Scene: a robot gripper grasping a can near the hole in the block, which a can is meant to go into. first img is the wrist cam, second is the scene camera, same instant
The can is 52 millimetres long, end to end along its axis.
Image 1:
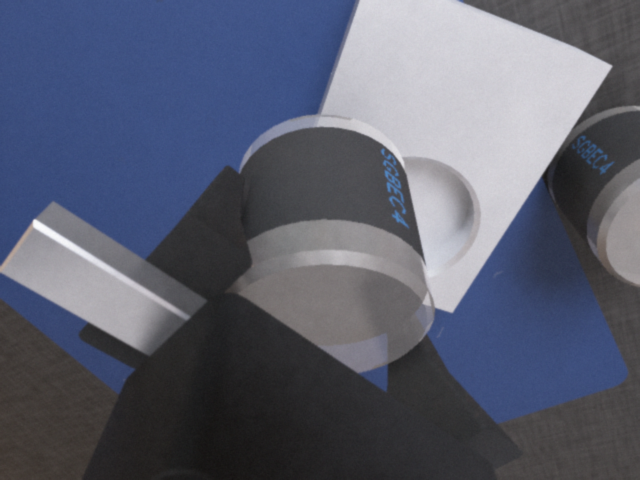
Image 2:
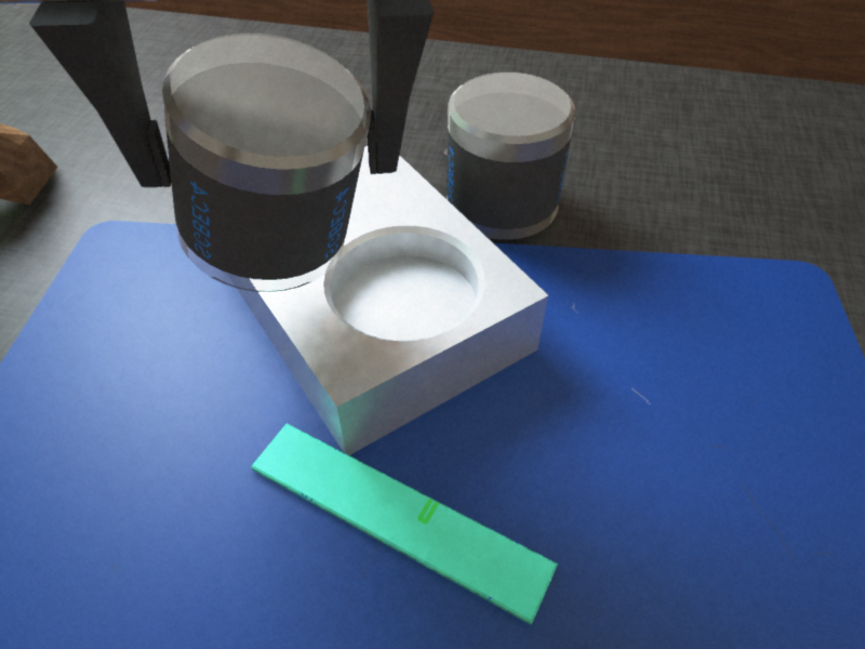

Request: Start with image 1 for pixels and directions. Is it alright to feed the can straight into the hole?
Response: No. Swing the can's tail end 3 deg left and 15 deg toward the camera, pivoting on its leading end. Move the can 27.5 mm right and 33.0 mm away from the camera. Then push it straight in.
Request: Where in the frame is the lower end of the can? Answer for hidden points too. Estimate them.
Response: (322, 182)
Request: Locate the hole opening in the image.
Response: (406, 224)
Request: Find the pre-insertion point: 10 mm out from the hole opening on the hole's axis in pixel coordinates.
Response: (408, 238)
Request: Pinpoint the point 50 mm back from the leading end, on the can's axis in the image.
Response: (325, 322)
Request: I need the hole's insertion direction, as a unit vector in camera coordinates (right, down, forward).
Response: [0.06, -0.53, 0.85]
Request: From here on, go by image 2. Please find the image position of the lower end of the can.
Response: (263, 230)
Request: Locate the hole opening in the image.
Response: (404, 278)
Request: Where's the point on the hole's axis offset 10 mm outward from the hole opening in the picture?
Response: (403, 257)
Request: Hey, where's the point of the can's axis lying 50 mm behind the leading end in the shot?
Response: (271, 96)
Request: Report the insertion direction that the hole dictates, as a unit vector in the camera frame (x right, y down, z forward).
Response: [0.00, 0.65, 0.76]
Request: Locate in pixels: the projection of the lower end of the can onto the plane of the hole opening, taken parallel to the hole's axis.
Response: (278, 290)
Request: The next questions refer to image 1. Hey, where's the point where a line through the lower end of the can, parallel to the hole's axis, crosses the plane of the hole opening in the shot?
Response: (326, 148)
